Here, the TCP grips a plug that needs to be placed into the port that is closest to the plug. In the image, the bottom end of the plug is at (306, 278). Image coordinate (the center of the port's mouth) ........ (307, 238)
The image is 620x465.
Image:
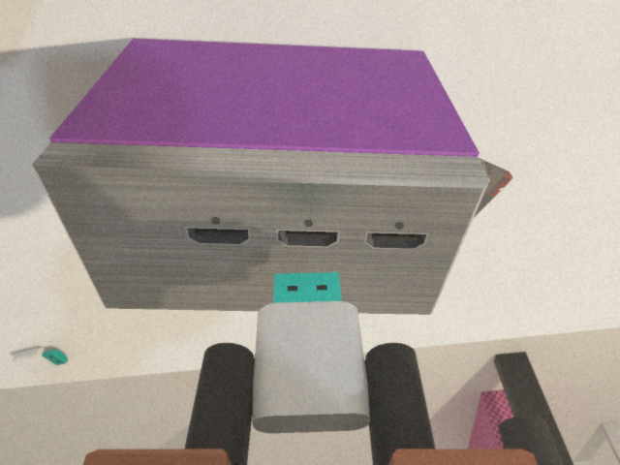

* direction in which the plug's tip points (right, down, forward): [-0.03, -0.72, 0.70]
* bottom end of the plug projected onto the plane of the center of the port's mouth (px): (306, 234)
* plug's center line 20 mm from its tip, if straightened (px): (307, 361)
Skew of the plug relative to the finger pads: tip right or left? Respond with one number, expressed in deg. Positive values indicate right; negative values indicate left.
-2
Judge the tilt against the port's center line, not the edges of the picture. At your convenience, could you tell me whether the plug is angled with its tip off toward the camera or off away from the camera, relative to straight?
Toward
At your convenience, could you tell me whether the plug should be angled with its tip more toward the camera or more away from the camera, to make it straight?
Away
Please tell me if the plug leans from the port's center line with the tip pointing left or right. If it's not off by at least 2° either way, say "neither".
neither
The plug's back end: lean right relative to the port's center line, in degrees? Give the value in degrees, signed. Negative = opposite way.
+1
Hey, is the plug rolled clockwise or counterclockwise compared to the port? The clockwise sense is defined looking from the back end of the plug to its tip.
counterclockwise
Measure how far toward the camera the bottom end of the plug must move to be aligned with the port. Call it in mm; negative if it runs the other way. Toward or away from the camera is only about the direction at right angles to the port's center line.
-1.3
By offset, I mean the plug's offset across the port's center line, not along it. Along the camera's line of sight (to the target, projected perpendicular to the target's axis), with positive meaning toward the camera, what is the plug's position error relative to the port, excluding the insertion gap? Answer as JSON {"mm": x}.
{"mm": 1.3}
